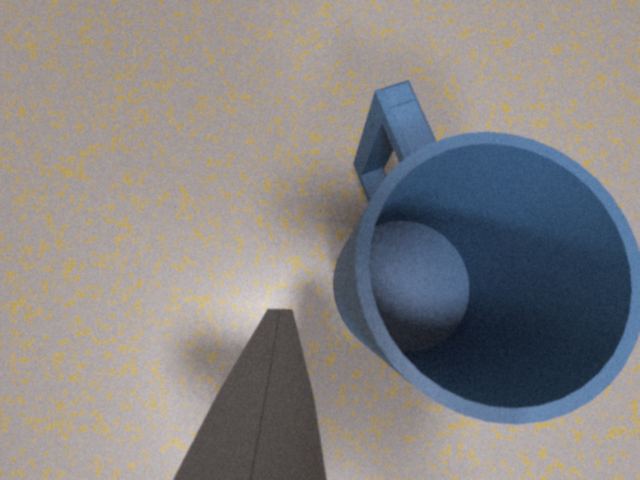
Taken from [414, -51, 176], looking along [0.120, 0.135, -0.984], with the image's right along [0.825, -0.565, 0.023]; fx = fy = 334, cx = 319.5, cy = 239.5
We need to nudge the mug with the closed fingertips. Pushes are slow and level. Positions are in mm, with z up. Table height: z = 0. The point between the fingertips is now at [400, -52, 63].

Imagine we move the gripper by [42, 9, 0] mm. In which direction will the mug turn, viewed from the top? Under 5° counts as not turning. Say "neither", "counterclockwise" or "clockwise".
clockwise

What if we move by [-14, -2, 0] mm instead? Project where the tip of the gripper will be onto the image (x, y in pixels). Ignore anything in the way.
[246, 356]

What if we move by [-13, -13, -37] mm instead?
[280, 364]

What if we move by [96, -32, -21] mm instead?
[522, 253]
